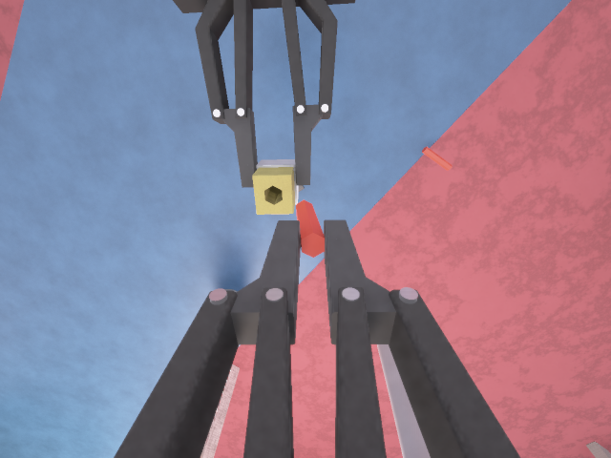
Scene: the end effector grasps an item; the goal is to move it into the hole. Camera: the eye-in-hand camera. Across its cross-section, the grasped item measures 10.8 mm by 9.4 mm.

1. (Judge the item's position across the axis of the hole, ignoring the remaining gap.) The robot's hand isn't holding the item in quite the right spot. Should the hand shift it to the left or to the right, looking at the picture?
It should shift it to the left.
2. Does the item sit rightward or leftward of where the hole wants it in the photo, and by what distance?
Rightward, 20 mm
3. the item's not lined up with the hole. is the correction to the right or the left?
to the left
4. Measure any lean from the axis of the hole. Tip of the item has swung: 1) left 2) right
1
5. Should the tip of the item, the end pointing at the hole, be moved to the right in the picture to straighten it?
Yes
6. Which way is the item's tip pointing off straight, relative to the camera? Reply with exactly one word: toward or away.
away
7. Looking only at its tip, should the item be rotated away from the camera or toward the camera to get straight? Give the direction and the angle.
Toward the camera, 6°
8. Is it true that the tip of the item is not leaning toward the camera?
Yes
